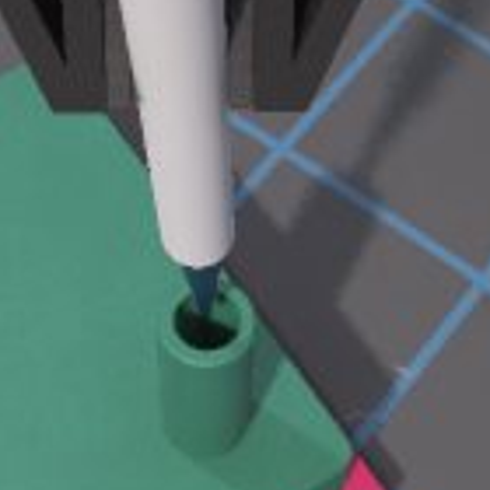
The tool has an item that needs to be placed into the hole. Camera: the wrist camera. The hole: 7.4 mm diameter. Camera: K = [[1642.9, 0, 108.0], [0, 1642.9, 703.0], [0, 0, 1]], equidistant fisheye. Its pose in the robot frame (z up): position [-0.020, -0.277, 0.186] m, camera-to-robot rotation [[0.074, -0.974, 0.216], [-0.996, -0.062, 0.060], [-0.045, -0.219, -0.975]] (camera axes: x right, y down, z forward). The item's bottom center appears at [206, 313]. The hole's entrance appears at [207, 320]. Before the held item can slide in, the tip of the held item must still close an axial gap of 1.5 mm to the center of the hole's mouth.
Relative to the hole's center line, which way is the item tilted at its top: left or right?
left
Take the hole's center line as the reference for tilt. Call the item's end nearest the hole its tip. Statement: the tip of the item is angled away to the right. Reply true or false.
true
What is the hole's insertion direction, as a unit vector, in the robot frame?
[0.00, 0.00, -1.00]
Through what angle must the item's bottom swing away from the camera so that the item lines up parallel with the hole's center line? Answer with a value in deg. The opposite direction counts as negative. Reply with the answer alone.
-10
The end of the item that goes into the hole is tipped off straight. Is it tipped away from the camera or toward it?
away
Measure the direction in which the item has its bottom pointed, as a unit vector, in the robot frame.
[0.17, -0.03, -0.98]
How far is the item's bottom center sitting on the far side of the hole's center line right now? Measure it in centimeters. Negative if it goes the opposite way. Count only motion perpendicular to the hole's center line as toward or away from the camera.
0.01
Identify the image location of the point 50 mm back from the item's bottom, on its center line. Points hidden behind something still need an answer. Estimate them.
[187, 133]
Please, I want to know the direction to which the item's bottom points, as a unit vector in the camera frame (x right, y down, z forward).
[0.09, 0.05, 0.99]
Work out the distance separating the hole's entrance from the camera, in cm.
17.9 cm
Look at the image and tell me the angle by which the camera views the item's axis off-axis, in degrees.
17 degrees
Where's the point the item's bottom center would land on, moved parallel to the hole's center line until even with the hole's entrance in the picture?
[206, 319]
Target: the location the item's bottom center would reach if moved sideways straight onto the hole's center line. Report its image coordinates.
[207, 313]
